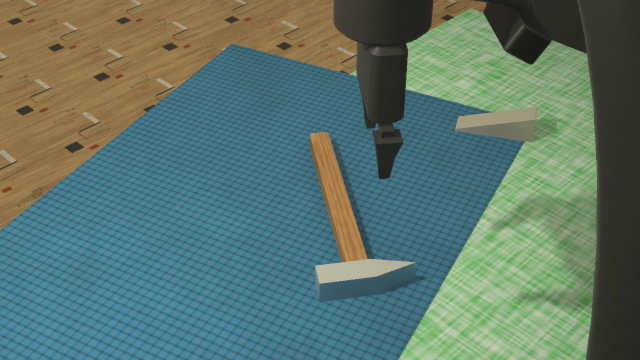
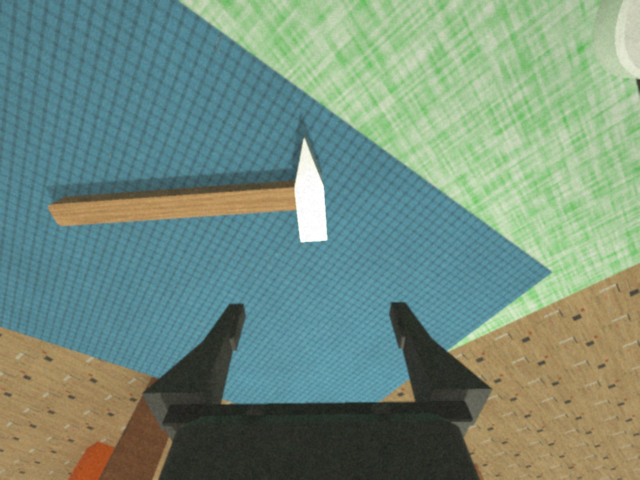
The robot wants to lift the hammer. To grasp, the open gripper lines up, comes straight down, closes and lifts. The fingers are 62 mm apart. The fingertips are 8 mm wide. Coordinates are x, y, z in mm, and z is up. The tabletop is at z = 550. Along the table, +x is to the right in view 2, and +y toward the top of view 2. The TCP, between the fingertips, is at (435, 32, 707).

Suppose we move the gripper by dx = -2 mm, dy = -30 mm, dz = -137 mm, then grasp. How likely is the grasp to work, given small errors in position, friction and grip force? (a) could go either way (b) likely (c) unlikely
b

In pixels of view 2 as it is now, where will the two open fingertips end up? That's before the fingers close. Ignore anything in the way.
(279, 221) and (349, 220)

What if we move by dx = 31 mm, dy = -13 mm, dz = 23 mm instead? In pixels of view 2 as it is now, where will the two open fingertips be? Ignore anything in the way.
(317, 375) and (477, 373)

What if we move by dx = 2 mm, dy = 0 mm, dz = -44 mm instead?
(265, 252) and (376, 251)
